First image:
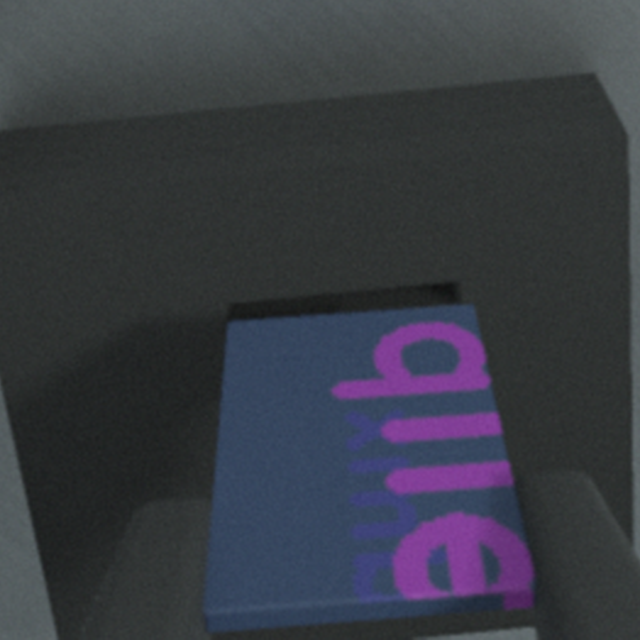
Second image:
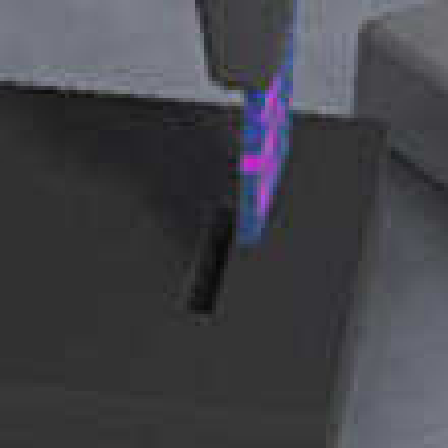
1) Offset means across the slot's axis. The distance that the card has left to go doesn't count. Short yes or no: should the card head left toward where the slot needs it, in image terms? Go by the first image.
Yes

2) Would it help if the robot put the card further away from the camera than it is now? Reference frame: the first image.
Yes

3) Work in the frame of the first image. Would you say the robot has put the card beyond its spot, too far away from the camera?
No

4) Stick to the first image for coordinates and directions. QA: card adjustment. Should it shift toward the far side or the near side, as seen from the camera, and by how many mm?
Far side, 5.8 mm

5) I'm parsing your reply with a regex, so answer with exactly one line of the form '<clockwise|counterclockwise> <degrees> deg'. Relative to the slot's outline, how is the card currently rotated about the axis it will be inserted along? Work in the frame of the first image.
clockwise 2 deg

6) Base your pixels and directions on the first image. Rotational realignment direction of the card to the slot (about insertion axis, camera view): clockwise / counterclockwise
counterclockwise

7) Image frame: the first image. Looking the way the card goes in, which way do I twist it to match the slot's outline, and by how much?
Counterclockwise, 2°
